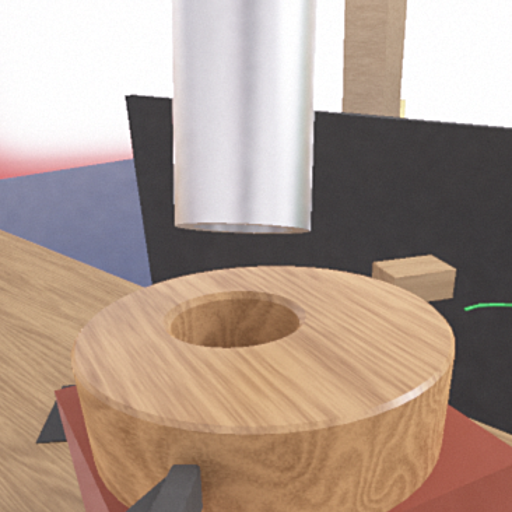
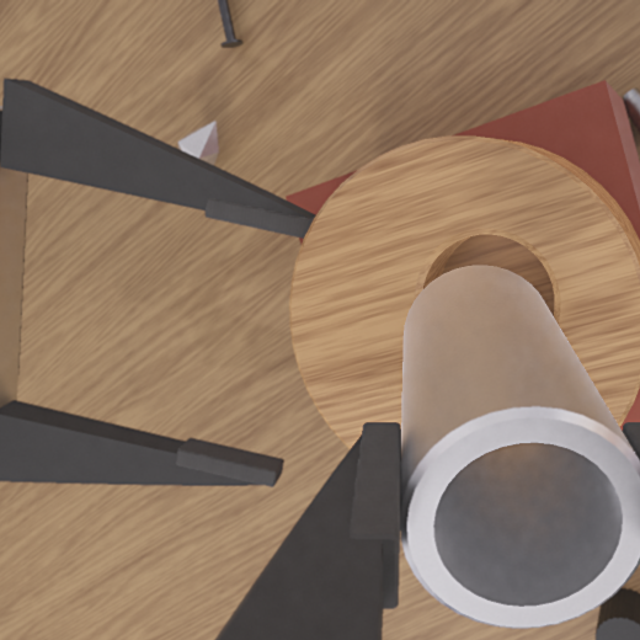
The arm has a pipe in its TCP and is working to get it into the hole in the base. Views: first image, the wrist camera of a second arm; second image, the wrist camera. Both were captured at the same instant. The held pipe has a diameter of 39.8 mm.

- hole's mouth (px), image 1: (234, 316)
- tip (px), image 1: (243, 228)
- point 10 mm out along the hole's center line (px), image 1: (232, 286)
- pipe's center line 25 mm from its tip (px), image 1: (243, 137)
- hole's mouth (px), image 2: (485, 303)
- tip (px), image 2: (478, 338)
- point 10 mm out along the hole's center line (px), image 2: (477, 309)
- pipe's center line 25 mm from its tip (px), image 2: (486, 371)
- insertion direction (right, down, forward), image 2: [0.32, -0.23, 0.92]
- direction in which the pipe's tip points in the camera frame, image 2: [0.00, -0.34, 0.94]
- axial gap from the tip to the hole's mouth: 25.9 mm
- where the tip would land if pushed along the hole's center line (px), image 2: (498, 320)
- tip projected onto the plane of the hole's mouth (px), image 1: (248, 310)

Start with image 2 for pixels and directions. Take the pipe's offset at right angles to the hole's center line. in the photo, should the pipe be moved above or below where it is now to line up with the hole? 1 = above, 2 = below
1

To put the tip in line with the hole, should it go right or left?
left

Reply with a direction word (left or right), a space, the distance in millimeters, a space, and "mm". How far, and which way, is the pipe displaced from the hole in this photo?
right 4.2 mm

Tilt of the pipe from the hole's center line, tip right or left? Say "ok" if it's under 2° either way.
left

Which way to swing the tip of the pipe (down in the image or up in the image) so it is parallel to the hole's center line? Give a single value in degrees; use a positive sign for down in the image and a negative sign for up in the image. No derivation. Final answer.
6

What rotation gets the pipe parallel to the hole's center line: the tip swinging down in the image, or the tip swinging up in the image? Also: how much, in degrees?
6° down
